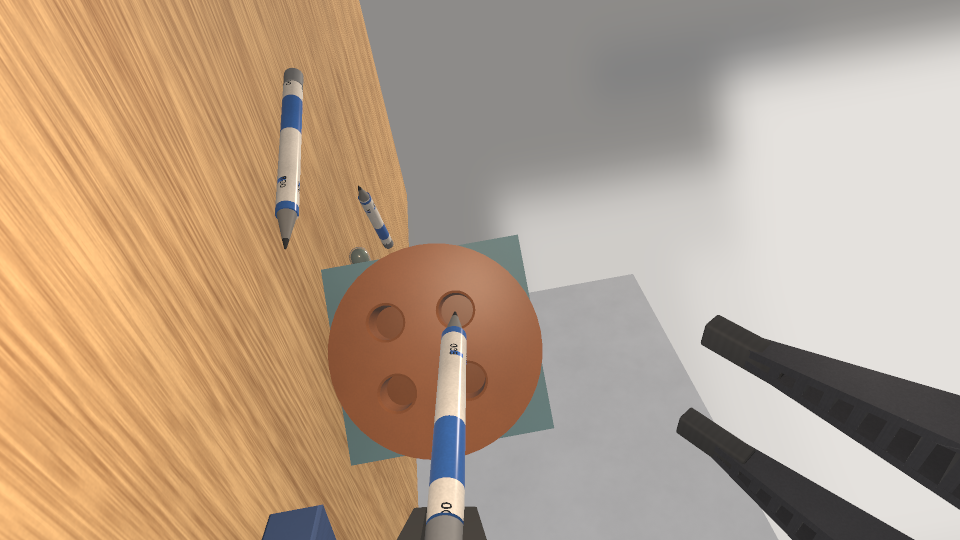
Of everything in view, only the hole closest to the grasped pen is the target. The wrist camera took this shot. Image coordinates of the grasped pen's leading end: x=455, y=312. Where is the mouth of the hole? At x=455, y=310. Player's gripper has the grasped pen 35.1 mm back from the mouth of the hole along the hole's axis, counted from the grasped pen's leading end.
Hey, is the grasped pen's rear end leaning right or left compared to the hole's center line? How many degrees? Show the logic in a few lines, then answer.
Leading end at x=455, y=312
50 mm back along its center line: x=451, y=389
If it were straight, that would be at x=448, y=309
The difference has a component of 2.6 px right
At about 3.0 px/mm, that's 2.6 / 3.0 = 0.9 mm
Its rear end leans asin(0.9 / 50) = 1° that way, so its leading end points left
Answer: 1° right
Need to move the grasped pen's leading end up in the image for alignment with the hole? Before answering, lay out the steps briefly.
Leading end at x=455, y=312, hole at x=455, y=310
Gap along the axis ≈ 35.1 mm
Pushed straight in, it lands at x=458, y=313
Its miss has a component of 3.7 px down in the image
Scale that way ≈ 2.09 px/mm
Offset = 3.7 / 2.09 = 1.8 mm
Answer: yes
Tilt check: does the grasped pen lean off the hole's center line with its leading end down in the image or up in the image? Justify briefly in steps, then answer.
Leading end at x=455, y=312
50 mm back along its center line: x=451, y=389
If it were straight, that would be at x=448, y=309
The difference has a component of 81.0 px down in the image
At about 3.03 px/mm, that's 81.0 / 3.03 = 26.7 mm
Its rear end leans asin(26.7 / 50) = 32° that way, so its leading end points up in the image
Answer: up
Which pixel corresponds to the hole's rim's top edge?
x=455, y=292
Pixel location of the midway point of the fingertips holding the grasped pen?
x=446, y=514
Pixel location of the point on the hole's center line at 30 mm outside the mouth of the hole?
x=452, y=308
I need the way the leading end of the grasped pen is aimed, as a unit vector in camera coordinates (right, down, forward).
[-0.02, -0.45, 0.89]
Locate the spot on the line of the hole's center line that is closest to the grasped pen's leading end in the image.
x=451, y=308
